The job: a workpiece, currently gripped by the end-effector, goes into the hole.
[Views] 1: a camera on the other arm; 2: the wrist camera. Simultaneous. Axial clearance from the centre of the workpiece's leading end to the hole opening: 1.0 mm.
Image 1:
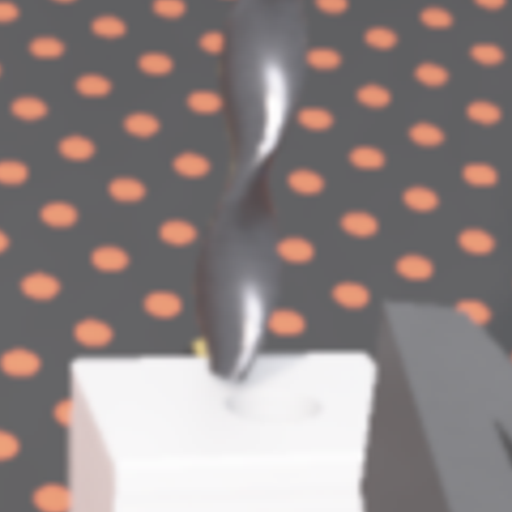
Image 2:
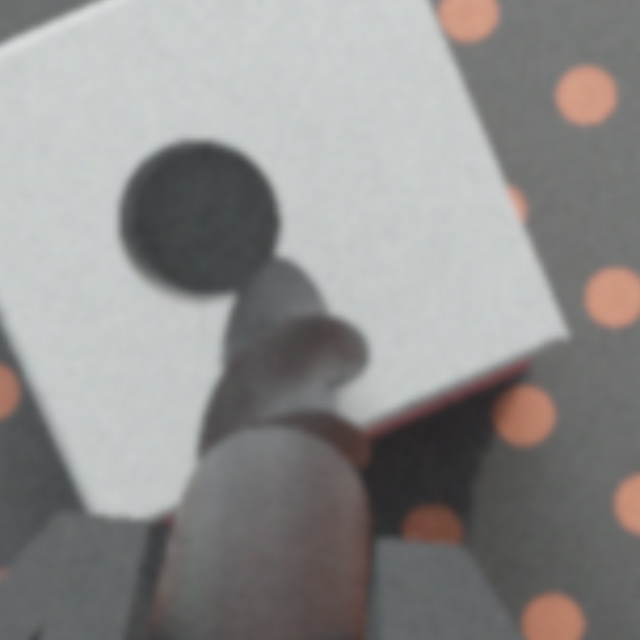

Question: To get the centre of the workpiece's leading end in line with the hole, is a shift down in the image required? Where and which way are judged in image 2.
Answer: no
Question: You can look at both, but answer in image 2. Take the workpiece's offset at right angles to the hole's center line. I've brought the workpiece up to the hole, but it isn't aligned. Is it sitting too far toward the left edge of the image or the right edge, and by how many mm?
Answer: The right edge, 7.6 mm
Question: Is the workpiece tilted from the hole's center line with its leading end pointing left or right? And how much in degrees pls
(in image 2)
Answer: 2° right
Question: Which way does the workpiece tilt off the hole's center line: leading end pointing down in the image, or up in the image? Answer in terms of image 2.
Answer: up
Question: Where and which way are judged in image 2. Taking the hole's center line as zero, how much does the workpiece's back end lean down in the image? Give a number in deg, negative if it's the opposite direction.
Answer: 10
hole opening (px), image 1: (273, 405)
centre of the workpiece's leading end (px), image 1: (227, 372)
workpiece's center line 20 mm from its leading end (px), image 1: (244, 219)
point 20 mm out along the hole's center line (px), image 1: (281, 253)
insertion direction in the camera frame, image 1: [-0.04, 0.93, 0.36]
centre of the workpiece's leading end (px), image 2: (299, 322)
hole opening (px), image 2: (199, 222)
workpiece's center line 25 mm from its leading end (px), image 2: (289, 399)
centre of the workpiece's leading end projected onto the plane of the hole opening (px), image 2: (299, 322)
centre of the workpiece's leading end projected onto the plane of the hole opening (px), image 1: (227, 380)
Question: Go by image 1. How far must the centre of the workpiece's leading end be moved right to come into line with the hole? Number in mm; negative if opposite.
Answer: 6.1
